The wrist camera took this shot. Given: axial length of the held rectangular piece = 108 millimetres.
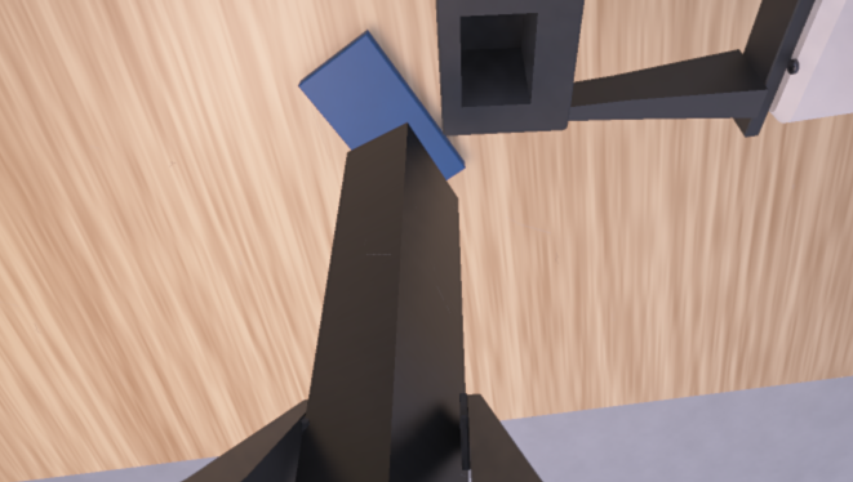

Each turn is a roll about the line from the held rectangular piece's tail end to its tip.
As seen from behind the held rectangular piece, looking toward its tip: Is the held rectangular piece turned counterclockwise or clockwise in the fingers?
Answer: counterclockwise

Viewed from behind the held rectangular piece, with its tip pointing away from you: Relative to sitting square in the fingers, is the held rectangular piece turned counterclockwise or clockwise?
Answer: counterclockwise

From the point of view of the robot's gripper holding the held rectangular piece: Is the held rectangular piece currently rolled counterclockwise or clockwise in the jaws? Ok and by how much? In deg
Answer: 27° counterclockwise

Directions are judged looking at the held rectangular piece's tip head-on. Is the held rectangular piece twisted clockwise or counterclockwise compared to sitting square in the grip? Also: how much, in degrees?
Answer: 27° clockwise
